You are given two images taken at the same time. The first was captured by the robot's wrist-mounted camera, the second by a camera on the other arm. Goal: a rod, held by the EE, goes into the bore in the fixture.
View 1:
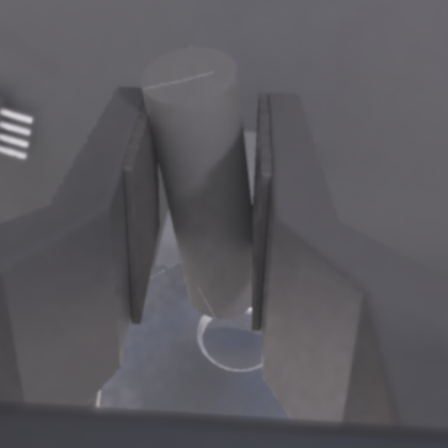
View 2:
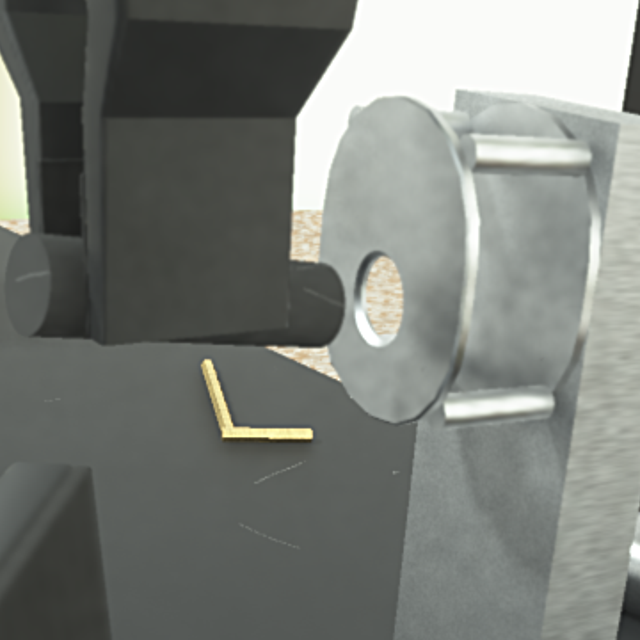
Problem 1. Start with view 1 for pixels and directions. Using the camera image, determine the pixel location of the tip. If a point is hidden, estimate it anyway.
[224, 285]
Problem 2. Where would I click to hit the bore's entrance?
[238, 334]
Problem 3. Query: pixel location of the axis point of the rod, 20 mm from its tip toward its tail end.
[209, 199]
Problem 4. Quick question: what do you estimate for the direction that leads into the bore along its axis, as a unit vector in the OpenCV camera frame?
[-0.04, 0.88, 0.47]
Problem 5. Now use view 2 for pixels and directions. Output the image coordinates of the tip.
[318, 305]
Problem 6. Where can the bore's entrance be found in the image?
[377, 298]
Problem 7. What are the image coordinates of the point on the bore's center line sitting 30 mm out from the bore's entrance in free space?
[181, 306]
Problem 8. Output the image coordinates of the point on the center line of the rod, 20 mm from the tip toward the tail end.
[193, 296]
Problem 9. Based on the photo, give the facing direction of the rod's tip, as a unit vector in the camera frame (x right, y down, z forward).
[0.73, -0.01, 0.69]
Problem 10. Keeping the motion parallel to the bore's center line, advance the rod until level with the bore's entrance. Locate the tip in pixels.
[388, 302]
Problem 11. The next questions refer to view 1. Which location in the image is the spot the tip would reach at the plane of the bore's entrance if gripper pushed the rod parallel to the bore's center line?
[220, 332]
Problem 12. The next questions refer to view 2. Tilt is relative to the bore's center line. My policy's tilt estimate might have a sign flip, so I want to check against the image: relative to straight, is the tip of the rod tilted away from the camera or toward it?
The tip is tilted away from the camera.
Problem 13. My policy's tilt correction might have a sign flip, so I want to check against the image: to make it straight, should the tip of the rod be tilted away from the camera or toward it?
The tip should be tilted toward the camera.
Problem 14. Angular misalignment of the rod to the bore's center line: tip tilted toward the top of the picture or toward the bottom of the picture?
Down
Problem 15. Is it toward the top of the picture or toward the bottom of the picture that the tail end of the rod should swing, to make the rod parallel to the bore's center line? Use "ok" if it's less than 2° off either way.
Down
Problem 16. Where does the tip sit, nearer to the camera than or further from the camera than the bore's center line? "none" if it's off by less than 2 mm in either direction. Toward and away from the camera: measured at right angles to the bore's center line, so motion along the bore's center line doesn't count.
Nearer
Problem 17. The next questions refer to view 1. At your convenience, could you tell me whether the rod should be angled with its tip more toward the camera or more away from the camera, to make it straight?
Toward
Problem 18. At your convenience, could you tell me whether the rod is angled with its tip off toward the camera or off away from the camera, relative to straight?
Away
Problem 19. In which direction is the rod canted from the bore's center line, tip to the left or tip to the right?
Right
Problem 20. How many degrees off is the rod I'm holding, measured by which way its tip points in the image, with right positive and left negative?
8°
